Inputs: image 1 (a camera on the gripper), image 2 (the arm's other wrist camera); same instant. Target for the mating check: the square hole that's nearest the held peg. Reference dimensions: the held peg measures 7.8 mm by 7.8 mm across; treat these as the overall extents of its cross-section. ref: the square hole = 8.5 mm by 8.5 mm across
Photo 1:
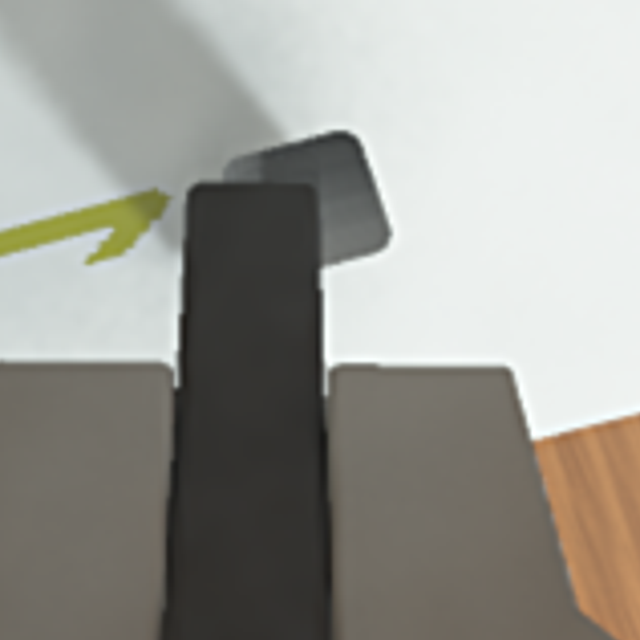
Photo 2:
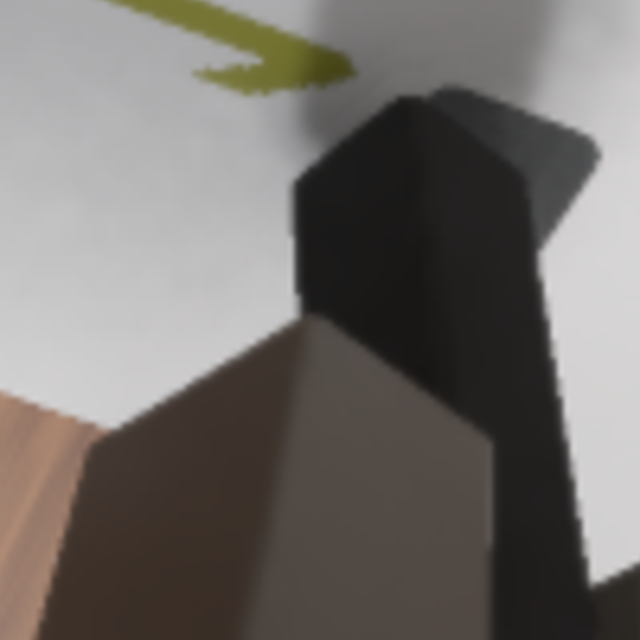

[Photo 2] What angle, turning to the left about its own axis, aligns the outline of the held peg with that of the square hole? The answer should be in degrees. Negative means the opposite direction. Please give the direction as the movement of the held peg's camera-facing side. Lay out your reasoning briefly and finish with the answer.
Across its tip, its midline runs from (344, 238) to (474, 136)
Matched to the square hole, that would run from (367, 250) to (451, 123)
So it's rolled about 18° to the right
=> 18
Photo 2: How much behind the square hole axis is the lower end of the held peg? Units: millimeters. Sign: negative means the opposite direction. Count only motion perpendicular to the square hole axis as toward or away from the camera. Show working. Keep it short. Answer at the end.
Photo 2: tip at (408, 187), square hole at (479, 182)
Photo 1: tip at (252, 240), square hole at (307, 205)
Let g be the gap along the axis, d the offset away from photo 2's camera, and s the offset to the right in photo 2
s ≈ -3.0 mm
In photo 2 it looks -0.2 mm out along the axis: 0.65 g + 0.76 d + 0.01 s = -0.2
In photo 1 it looks -3.2 mm across the axis (right is positive): 0.79 d + 0.61 s = -3.2
Solving: g = 1.8 mm, d = -1.7 mm
=> -1.7
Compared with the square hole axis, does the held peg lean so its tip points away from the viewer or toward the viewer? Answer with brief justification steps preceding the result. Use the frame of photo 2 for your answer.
Tip at (408, 187)
10 mm back along its center line: (427, 366)
If it were straight, that would be at (431, 358)
The difference has a component of 7.3 px away from the viewer
At about 19.56 px/mm, that's 7.3 / 19.56 = 0.4 mm
Its back end leans asin(0.4 / 10) = 2° that way, so its tip points toward the viewer
=> toward
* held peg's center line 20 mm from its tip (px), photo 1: (249, 454)
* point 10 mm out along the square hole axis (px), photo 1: (306, 298)
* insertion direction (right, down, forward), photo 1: [0.01, -0.37, 0.93]
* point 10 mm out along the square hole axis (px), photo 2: (507, 350)
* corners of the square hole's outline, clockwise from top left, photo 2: (437, 77), (612, 143), (520, 284), (348, 221)
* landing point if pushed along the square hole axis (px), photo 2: (405, 162)
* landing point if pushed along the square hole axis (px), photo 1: (253, 225)
